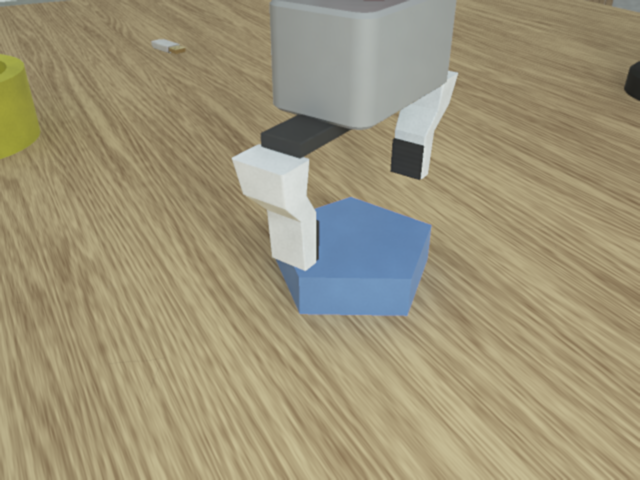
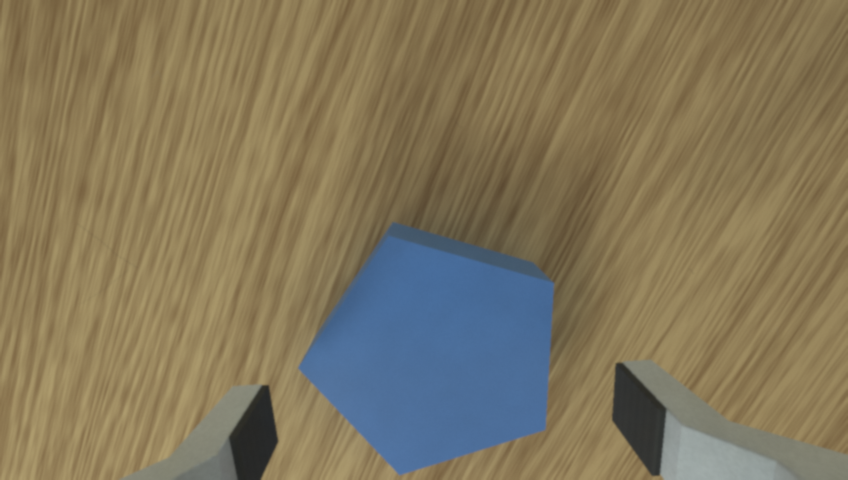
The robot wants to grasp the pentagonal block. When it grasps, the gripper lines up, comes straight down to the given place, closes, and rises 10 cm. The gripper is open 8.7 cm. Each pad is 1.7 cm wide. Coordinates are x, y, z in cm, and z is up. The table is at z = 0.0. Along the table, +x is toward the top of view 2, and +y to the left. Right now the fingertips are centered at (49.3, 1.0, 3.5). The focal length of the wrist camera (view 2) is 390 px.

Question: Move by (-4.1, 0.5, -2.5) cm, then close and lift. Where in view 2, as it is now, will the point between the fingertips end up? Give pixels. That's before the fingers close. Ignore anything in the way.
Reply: (422, 460)

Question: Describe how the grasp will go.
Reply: It slips out as the fingers close.
